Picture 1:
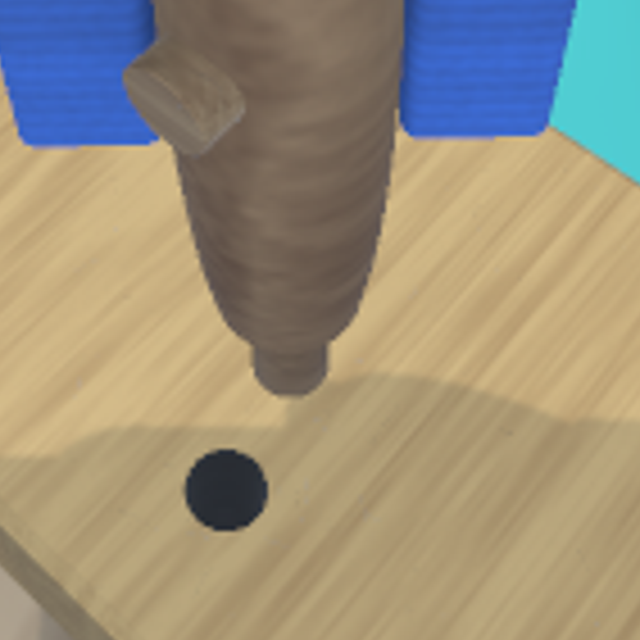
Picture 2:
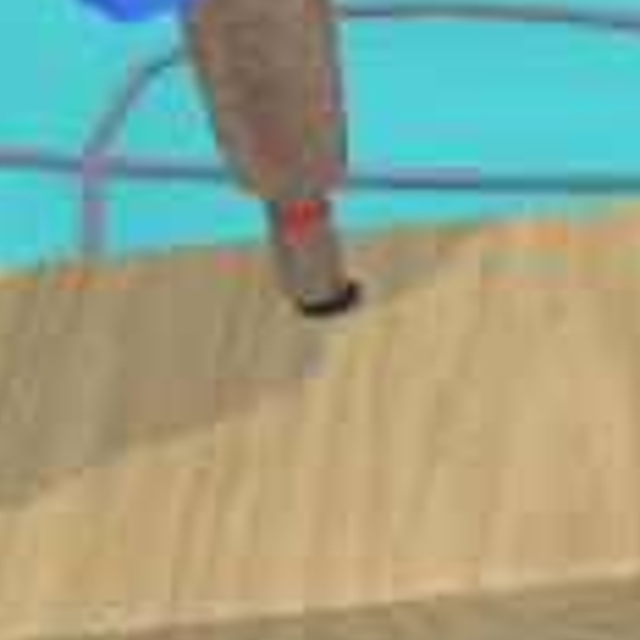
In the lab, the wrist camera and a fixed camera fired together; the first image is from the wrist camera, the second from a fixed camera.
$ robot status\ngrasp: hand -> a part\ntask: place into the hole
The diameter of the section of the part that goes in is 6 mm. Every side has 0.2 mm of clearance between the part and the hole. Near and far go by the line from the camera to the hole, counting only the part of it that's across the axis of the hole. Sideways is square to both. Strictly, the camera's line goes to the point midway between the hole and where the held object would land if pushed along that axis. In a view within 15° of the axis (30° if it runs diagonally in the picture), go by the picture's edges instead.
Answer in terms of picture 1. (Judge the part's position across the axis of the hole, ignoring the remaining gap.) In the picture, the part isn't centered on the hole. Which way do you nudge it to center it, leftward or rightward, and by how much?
Leftward, 4.2 mm
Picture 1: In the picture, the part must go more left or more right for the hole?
More left
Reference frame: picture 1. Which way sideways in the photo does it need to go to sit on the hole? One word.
left
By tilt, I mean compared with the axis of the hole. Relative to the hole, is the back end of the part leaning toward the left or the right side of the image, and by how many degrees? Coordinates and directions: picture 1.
Toward the left side, 4 degrees
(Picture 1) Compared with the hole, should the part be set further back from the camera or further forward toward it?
Further forward
